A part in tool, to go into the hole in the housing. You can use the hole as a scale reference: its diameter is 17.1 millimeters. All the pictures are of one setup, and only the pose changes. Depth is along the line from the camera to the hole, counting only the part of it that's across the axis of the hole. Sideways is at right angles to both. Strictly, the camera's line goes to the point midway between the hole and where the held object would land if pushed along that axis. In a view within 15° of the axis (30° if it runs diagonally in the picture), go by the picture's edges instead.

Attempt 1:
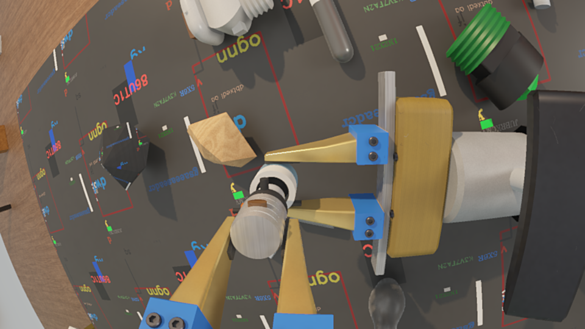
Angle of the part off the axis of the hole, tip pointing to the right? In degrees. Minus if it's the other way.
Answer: 0

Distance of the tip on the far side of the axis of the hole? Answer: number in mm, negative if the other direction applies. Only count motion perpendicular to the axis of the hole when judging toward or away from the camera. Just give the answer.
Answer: 0.1

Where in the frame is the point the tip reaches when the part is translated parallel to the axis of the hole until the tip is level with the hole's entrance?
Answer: (272, 192)

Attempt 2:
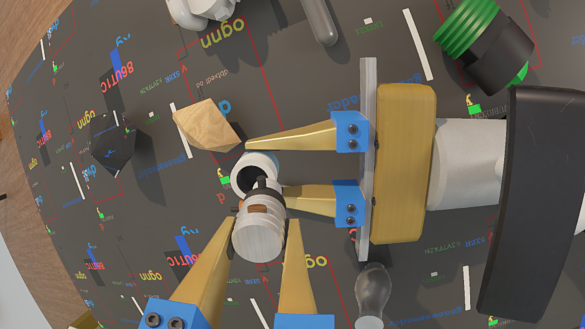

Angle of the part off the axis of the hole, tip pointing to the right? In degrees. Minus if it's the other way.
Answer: -4

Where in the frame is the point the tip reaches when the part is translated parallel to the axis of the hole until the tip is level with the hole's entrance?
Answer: (269, 184)

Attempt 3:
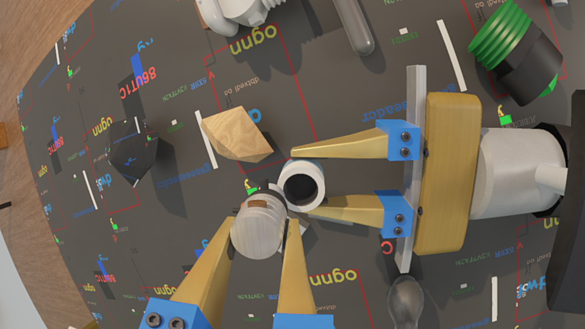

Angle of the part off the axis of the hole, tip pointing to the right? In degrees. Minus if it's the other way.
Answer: 0

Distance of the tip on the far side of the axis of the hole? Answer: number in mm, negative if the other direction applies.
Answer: 7.2

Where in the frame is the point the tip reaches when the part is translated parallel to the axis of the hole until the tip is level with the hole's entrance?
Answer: (271, 195)

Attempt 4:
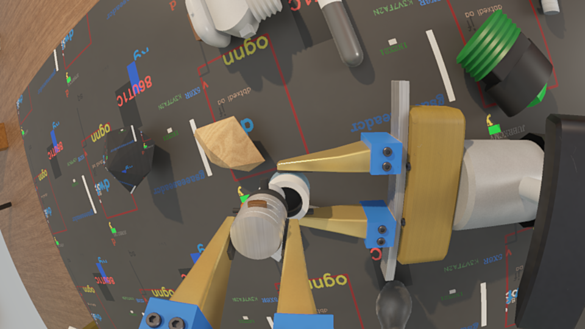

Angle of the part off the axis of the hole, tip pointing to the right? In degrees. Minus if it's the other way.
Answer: 0

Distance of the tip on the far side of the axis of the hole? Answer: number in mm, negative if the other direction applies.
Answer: -3.0

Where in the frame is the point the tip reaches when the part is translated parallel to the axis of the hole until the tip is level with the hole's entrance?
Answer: (272, 193)

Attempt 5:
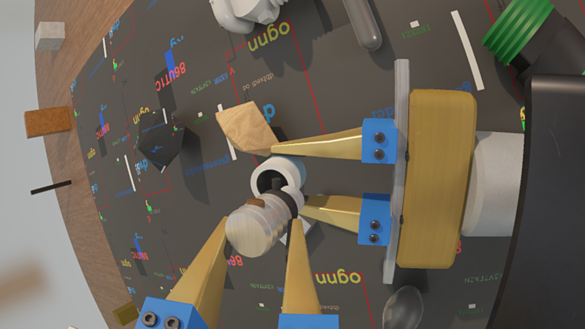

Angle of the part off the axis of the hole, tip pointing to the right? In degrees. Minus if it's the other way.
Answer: 7

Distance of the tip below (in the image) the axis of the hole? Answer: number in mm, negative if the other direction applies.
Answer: 5.2

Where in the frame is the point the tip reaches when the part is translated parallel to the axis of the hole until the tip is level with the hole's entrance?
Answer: (292, 197)

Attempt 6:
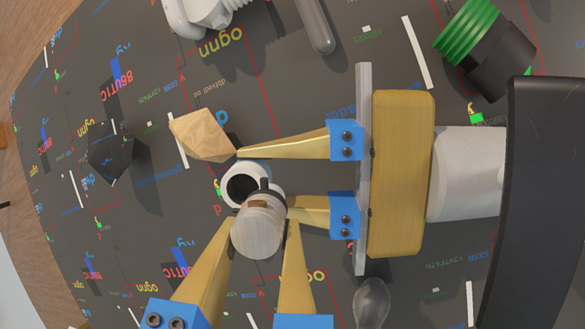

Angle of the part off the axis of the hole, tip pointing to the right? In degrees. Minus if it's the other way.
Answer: 0

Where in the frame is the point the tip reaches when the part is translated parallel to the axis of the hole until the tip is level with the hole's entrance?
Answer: (270, 196)

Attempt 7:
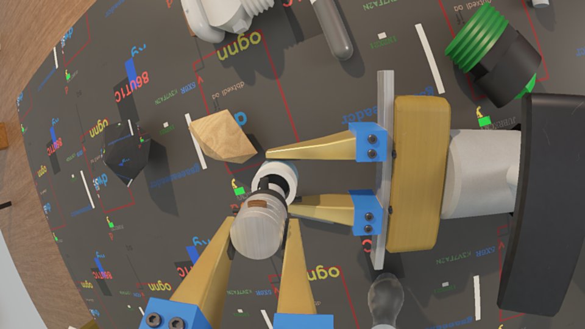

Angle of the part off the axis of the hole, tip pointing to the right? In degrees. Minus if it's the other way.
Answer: 0

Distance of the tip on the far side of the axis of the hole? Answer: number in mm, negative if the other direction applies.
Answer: 0.0

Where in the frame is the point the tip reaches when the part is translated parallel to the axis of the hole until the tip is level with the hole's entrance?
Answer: (273, 189)

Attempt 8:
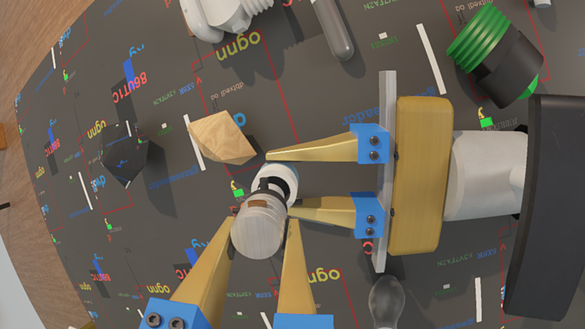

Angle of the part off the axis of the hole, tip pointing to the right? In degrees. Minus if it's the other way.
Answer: 0

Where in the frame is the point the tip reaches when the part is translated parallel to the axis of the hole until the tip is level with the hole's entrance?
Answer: (272, 191)
